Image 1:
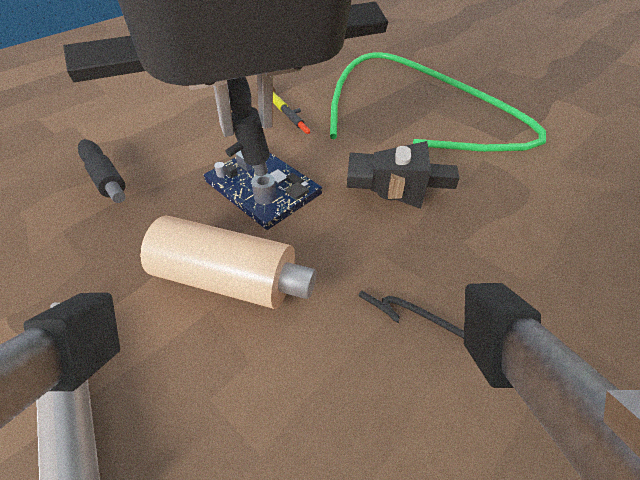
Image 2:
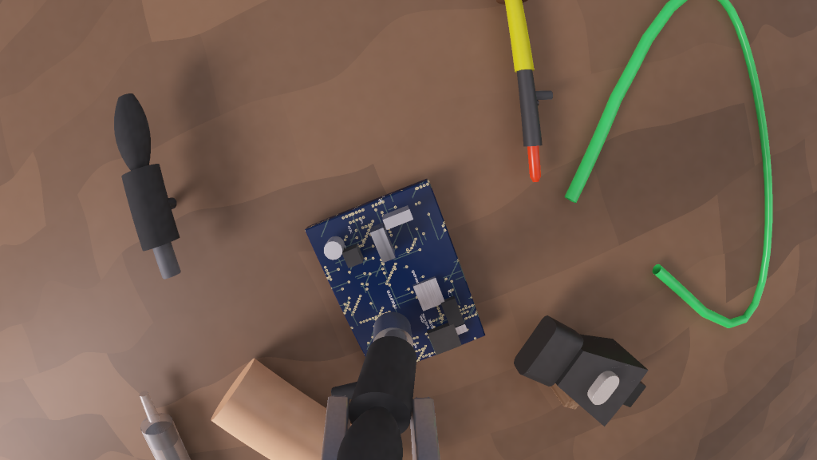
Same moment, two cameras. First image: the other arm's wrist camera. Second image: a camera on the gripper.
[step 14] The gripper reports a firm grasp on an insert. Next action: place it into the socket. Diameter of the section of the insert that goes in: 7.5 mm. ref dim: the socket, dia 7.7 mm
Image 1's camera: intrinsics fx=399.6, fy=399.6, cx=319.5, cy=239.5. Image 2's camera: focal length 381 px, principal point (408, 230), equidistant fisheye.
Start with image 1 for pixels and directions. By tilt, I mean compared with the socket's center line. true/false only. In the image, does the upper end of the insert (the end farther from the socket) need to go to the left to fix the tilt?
false
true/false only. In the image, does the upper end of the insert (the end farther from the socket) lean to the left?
true
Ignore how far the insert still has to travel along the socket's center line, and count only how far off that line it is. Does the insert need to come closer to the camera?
Yes.
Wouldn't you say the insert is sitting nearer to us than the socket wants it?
No
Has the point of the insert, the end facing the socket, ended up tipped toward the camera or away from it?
Away from it
